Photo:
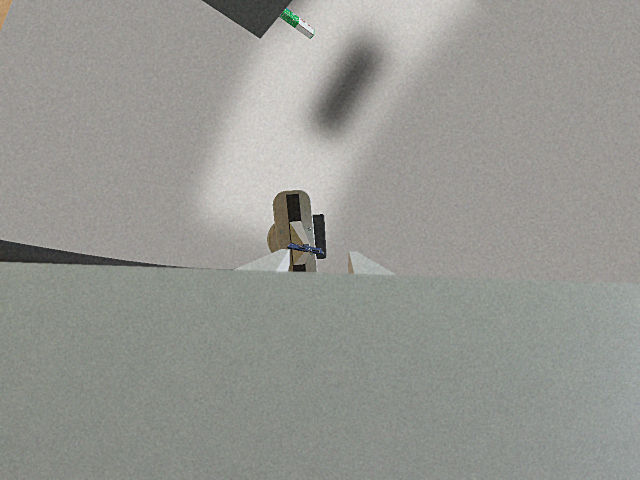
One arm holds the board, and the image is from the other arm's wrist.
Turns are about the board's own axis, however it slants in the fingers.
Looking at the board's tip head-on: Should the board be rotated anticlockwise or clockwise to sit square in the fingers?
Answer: anticlockwise
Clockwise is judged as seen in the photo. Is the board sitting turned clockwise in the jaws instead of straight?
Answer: yes
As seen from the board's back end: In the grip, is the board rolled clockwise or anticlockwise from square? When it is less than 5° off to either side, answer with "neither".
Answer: anticlockwise
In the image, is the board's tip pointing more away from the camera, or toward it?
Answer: toward
